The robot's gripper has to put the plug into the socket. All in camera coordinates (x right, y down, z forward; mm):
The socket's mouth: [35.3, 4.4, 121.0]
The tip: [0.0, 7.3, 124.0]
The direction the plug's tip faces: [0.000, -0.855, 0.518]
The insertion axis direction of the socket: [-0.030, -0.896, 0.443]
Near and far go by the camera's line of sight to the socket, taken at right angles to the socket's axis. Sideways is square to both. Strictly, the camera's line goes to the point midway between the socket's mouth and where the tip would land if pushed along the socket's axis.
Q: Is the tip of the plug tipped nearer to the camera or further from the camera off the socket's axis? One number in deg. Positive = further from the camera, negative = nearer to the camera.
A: +5
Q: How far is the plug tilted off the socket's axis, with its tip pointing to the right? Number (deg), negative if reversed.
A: +1
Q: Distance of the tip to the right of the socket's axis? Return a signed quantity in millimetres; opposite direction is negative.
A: -35
